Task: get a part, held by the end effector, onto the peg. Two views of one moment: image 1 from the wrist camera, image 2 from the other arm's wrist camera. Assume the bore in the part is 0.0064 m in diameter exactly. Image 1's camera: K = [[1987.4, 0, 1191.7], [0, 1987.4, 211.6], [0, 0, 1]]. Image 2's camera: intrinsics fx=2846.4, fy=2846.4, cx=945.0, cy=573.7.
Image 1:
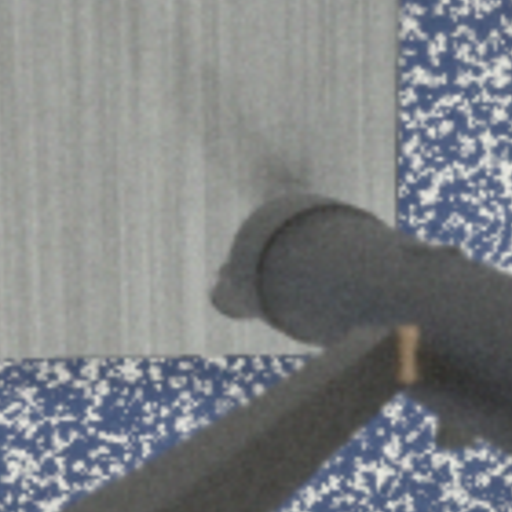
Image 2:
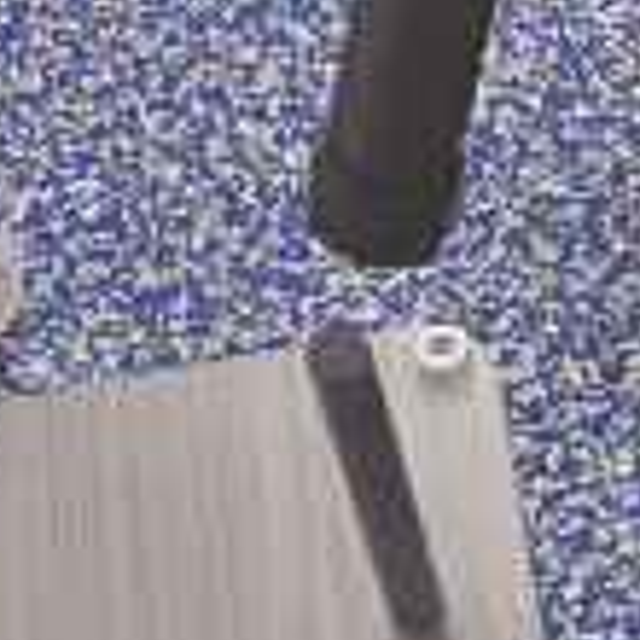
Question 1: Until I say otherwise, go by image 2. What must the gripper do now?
Tilt the part's back end 20.1 degrees to the left, pivoting on its leading end. Shift the part 6.5 mm to the left and 4.5 mm nearer to the camera. Then push it straight on.

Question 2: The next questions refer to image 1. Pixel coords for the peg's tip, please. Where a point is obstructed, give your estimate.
[242, 291]

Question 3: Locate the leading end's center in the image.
[302, 261]

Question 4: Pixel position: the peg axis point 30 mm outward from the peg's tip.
[202, 376]

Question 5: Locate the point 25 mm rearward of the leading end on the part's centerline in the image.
[392, 304]

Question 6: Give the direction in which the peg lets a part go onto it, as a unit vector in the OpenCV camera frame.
[-0.33, -0.19, 0.92]

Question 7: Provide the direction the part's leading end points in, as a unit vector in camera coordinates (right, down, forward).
[-0.64, -0.12, 0.76]

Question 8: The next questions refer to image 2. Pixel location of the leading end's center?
[376, 221]

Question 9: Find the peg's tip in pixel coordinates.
[337, 351]

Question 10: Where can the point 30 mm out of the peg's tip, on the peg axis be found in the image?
[265, 119]

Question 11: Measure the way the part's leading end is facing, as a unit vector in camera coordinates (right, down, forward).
[-0.30, 0.64, 0.70]

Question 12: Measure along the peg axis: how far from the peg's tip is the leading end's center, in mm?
10.2 mm

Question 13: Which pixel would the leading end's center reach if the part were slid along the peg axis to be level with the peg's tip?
[396, 295]

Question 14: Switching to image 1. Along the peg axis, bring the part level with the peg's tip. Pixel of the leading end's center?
[311, 238]
